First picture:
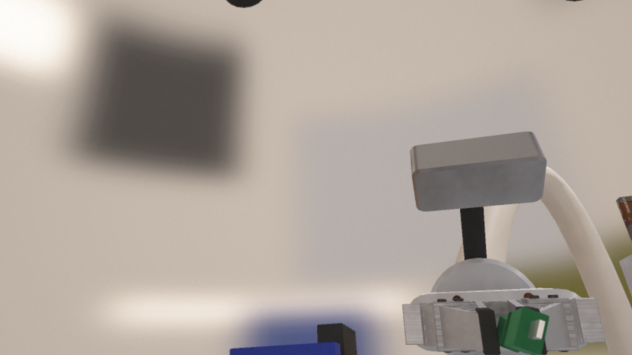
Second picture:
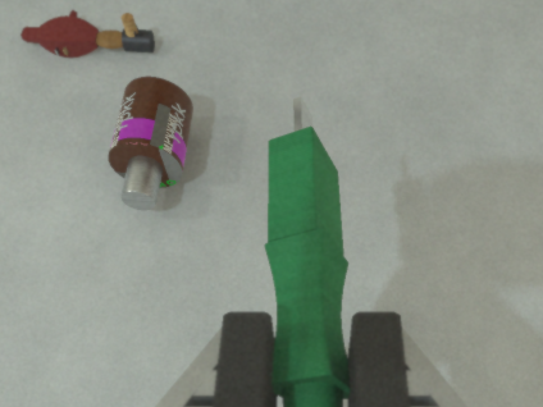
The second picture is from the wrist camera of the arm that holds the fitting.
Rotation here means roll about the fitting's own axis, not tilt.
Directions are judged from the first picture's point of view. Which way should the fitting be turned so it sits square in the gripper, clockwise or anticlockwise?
Anticlockwise
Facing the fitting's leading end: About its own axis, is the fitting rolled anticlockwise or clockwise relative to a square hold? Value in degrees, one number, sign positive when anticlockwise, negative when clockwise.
-22
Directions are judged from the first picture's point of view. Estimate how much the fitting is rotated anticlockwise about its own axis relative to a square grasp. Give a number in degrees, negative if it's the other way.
-22
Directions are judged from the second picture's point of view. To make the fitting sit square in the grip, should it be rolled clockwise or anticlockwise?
Clockwise
